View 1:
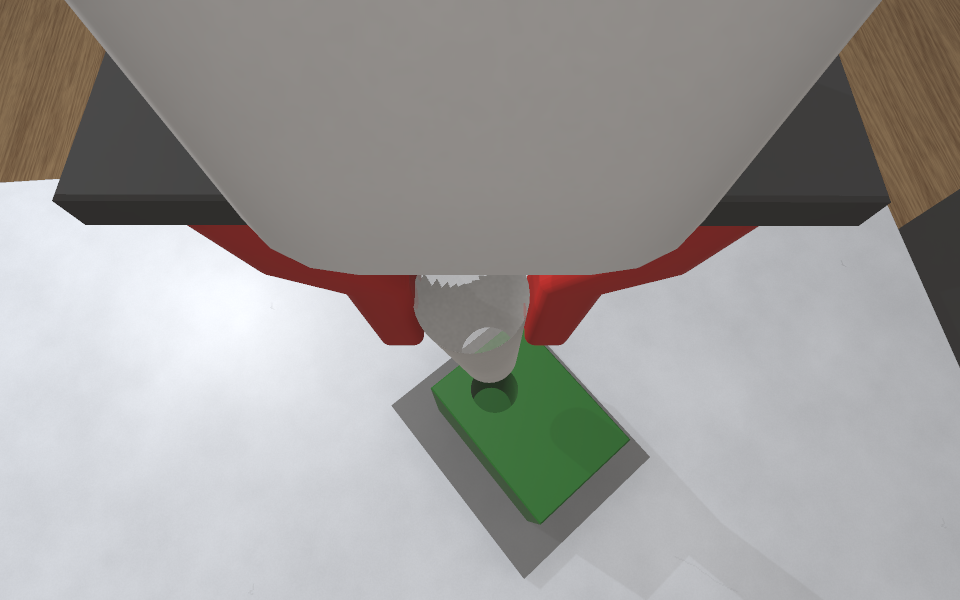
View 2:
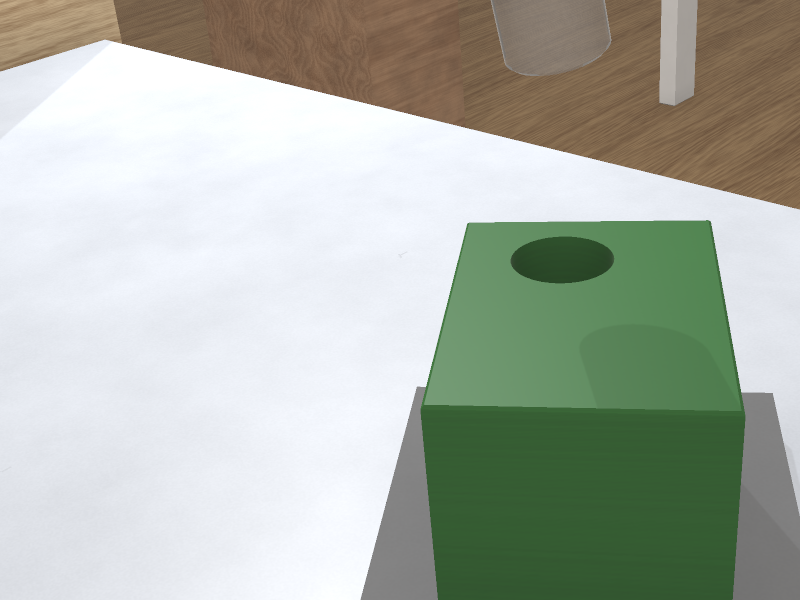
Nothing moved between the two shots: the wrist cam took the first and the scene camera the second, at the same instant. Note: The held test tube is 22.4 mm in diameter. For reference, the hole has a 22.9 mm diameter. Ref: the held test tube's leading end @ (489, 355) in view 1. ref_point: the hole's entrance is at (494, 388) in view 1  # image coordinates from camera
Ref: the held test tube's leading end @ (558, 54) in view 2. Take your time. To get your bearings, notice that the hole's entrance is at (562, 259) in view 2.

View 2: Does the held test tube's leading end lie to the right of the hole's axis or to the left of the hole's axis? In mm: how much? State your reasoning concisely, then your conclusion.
Tip at (558, 54), hole at (562, 259)
Gap along the axis ≈ 45.0 mm
Pushed straight in, it lands at (562, 247)
Its miss has a component of 0.3 px to the right
Scale that way ≈ 4.49 px/mm
Offset = 0.3 / 4.49 = 0.1 mm
So: 0.1 mm right
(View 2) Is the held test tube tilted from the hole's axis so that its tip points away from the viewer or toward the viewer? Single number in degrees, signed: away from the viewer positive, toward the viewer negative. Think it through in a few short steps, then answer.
If it were straight, the held test tube would be seen about 73° from end-on
It's seen about 68° from end-on
Its back end leans 73 - 68 = 5° toward the viewer, so its tip points away from the viewer
So: 5
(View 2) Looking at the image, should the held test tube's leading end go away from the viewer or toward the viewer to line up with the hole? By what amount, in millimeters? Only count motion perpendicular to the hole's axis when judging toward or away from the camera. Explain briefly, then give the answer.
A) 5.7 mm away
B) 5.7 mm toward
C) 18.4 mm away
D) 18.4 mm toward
View 2: tip at (558, 54), hole at (562, 259)
View 1: tip at (489, 355), hole at (494, 388)
Let g be the gap along the axis, d the offset away from view 2's camera, and s the offset to the right in view 2
s ≈ 0.1 mm
In view 2 it looks 42.7 mm out along the axis: 0.89 g + 0.46 d = 42.7
In view 1 it looks -4.5 mm across the axis (right is positive): -0.8 d + 0.6 s = -4.5
Solving: g = 45.0 mm, d = 5.7 mm
So: B
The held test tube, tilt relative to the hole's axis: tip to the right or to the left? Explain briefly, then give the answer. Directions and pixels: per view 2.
Tip at (558, 54)
10 mm back along its center line: (549, 9)
If it were straight, that would be at (557, 6)
The difference has a component of 7.9 px to the left
At about 4.95 px/mm, that's 7.9 / 4.95 = 1.6 mm
Its back end leans asin(1.6 / 10) = 9° that way, so its tip points to the right
So: Right
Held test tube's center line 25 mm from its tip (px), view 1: (487, 347)
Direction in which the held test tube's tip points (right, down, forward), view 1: [0.05, 0.20, 0.98]
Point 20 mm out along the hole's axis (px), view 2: (560, 176)
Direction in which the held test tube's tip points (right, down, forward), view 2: [0.25, 0.82, 0.52]
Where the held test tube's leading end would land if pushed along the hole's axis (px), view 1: (486, 380)
